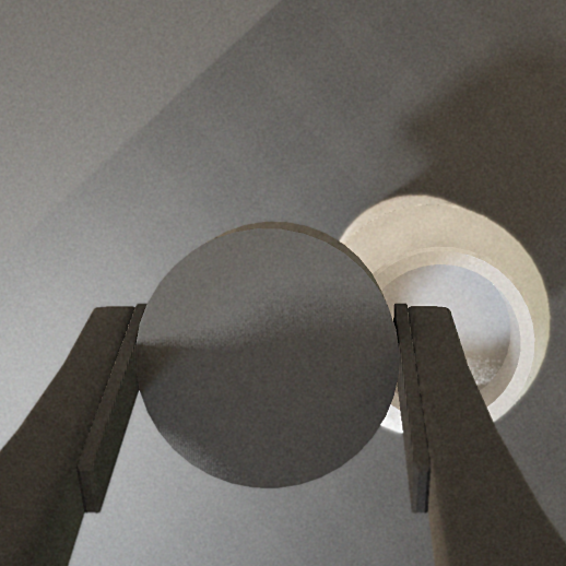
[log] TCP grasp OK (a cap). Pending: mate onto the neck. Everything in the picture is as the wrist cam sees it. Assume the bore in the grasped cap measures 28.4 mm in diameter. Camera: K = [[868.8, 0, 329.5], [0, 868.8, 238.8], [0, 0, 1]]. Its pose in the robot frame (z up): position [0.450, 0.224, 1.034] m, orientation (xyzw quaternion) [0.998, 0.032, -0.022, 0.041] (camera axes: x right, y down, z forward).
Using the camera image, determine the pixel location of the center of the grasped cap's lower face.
[274, 337]
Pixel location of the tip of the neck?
[440, 343]
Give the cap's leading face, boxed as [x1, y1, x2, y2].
[158, 221, 390, 450]
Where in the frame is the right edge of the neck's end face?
[534, 344]
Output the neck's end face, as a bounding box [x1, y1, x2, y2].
[347, 251, 534, 434]
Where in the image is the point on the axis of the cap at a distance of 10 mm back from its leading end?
[269, 352]
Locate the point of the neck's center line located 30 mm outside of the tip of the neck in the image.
[462, 398]
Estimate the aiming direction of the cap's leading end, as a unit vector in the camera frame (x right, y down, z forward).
[0.00, -0.08, 1.00]
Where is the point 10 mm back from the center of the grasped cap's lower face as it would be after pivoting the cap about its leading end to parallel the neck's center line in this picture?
[265, 352]
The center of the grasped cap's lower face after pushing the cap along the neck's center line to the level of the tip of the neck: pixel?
[280, 327]
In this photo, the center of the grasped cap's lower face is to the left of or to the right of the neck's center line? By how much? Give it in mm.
23.1 mm left
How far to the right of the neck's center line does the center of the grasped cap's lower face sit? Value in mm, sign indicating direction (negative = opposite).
-23.1
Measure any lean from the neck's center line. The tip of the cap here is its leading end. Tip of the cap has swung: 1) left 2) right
1
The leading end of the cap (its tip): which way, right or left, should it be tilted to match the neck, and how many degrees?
Right, 3°
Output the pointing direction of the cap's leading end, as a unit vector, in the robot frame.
[-0.05, 0.00, -1.00]
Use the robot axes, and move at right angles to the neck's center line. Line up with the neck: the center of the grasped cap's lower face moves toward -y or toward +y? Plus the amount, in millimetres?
0.6 mm -y
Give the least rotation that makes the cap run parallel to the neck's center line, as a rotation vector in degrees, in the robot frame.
[0, -3, 0]
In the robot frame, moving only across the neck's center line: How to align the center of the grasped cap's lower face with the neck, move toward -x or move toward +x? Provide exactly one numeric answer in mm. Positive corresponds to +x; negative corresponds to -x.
23.2
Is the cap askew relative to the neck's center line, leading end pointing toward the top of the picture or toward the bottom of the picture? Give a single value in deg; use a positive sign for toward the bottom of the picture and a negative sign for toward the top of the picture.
0
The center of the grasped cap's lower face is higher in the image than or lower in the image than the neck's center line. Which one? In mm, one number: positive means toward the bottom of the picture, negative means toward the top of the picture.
-2.1
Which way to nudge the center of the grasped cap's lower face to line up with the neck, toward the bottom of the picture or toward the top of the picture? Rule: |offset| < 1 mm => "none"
Down
